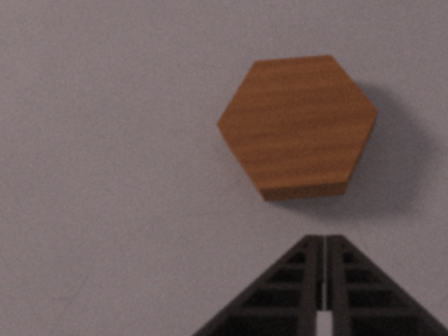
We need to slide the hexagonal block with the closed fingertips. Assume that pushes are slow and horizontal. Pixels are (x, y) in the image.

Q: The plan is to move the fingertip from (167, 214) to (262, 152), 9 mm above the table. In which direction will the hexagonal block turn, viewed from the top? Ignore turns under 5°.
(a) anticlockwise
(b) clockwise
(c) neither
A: c
